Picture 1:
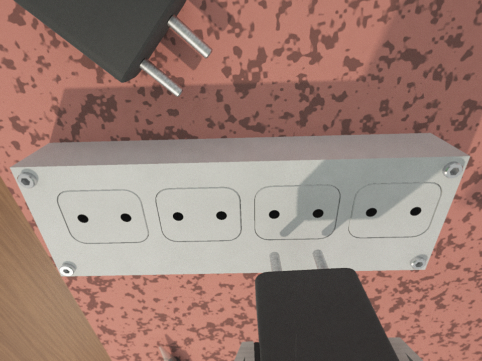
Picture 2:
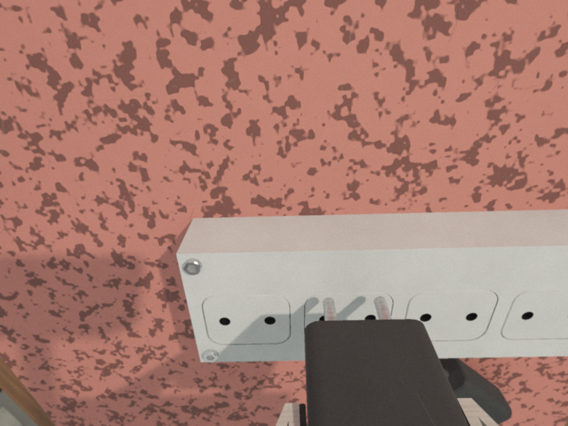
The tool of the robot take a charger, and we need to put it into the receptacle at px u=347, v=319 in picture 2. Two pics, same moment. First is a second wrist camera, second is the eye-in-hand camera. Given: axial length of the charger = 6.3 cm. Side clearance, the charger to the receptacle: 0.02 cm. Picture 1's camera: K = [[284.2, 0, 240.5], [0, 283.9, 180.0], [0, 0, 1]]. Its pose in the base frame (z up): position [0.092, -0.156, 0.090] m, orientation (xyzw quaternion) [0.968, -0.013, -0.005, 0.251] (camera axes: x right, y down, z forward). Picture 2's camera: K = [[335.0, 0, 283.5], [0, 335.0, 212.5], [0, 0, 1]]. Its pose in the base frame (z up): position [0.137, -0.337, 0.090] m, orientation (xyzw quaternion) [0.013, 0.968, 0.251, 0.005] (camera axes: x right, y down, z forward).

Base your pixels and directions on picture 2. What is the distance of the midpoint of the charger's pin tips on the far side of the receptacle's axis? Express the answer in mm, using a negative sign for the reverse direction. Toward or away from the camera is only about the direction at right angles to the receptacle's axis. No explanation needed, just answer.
-16.3
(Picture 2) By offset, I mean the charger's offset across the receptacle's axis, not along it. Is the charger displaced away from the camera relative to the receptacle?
No
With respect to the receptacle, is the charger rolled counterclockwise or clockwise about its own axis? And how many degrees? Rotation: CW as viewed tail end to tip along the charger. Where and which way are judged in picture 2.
1° counterclockwise
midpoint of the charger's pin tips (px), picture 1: [295, 253]
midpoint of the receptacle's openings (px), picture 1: [296, 214]
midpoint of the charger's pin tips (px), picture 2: [353, 300]
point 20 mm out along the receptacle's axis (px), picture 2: [356, 360]
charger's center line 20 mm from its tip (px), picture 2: [363, 344]
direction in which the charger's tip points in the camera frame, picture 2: [0.02, -0.49, 0.87]
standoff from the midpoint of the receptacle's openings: 6.5 mm
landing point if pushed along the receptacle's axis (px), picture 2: [350, 288]
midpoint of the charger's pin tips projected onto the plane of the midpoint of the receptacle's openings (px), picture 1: [293, 243]
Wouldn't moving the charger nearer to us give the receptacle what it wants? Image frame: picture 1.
Yes
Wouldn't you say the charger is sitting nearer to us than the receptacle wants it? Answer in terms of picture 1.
No
